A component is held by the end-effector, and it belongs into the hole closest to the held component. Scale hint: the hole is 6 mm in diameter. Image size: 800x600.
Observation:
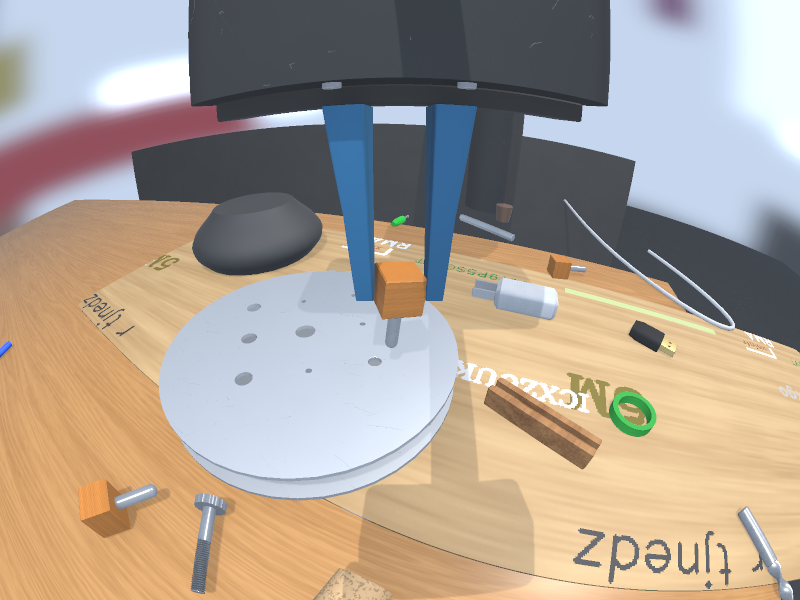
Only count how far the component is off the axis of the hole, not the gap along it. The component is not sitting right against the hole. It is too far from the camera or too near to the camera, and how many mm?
Too near to the camera, by 3 mm.
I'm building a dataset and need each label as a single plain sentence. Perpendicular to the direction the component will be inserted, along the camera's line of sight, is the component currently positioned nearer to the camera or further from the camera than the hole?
It is positioned nearer to the camera.
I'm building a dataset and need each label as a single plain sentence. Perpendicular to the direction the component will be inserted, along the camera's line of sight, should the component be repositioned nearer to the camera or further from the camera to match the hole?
It should be repositioned further from the camera.
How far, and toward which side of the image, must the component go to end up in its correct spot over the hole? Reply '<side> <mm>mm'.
left 7mm
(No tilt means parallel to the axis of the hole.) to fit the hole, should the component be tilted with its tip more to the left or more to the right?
right
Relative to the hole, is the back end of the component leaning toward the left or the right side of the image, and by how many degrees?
Toward the right side, 5 degrees
